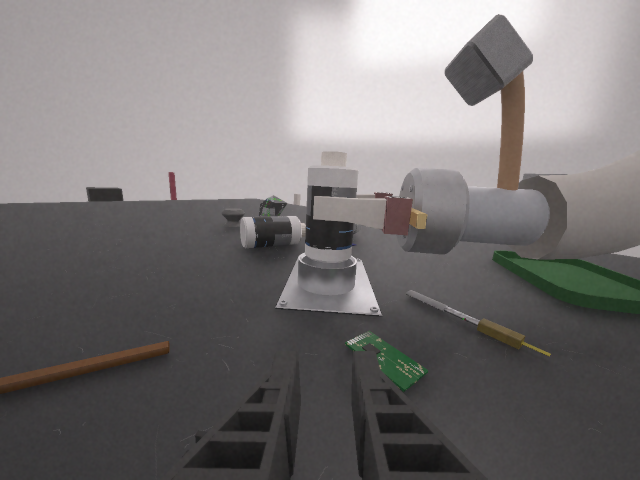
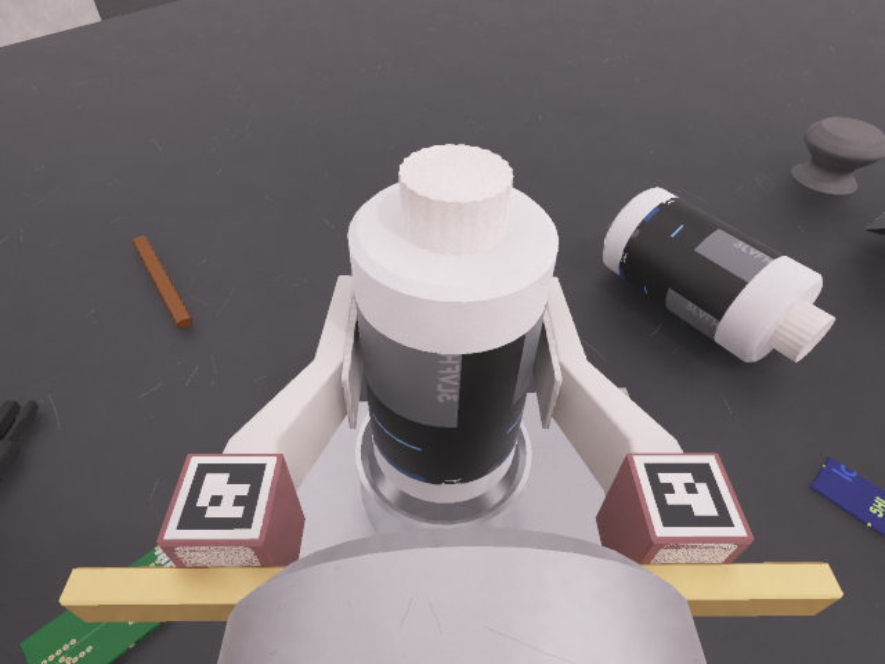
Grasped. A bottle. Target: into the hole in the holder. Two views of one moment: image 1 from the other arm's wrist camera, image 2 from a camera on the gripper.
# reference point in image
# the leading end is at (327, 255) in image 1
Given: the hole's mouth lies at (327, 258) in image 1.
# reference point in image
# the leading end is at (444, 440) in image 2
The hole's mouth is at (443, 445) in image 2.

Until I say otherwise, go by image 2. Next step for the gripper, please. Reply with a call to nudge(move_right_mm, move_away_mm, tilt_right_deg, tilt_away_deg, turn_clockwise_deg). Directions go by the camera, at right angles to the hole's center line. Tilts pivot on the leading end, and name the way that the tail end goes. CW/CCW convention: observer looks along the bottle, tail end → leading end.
nudge(0.0, 0.0, 0, 0, 0)
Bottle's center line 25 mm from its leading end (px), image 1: (329, 230)
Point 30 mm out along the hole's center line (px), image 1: (329, 227)
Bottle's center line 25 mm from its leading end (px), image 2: (446, 391)
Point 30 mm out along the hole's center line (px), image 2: (446, 386)
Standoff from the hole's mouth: 2.7 mm
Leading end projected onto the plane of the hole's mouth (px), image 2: (443, 445)
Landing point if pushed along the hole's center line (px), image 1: (327, 258)
